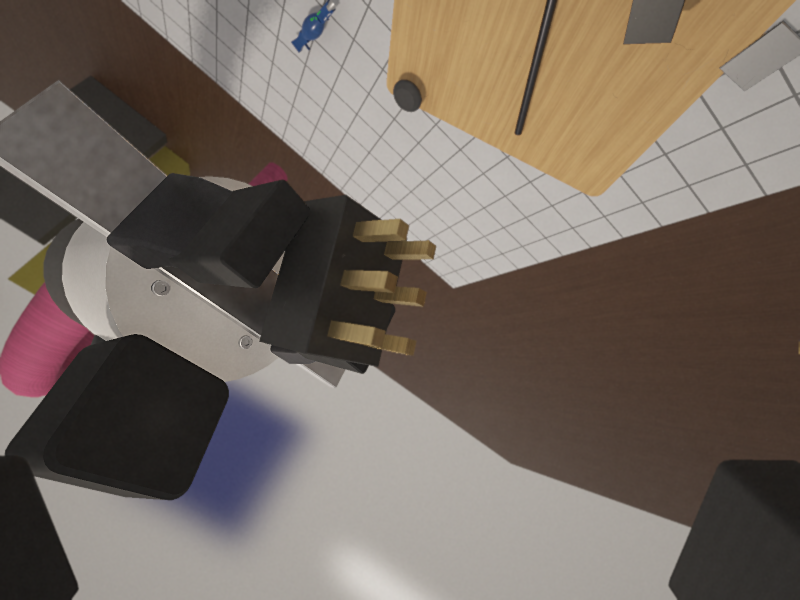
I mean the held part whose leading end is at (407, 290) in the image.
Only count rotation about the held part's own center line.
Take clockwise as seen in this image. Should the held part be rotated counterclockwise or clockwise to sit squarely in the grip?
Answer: Clockwise
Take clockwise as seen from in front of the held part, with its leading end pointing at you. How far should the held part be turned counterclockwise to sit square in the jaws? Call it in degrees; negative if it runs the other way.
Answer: -19.7
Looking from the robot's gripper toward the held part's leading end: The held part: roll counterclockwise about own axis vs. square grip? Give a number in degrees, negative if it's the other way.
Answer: -19.7
